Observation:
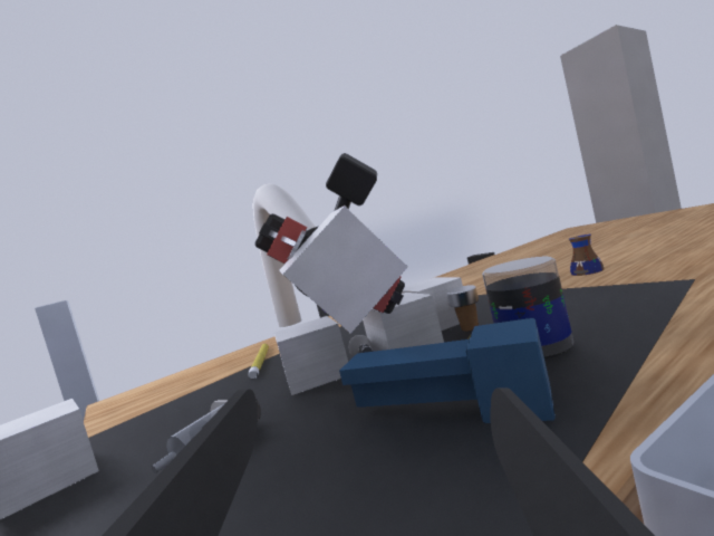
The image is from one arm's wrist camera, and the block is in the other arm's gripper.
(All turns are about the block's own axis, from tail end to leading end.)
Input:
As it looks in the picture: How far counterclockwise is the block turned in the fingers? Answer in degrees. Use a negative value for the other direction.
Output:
-15
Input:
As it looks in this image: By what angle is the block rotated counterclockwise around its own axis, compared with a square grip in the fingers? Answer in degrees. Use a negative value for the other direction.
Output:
-15
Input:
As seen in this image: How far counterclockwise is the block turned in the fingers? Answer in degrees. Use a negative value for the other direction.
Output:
-15
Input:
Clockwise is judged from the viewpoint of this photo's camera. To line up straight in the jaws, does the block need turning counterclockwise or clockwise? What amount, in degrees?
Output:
counterclockwise, 15 deg
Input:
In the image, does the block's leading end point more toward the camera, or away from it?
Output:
toward
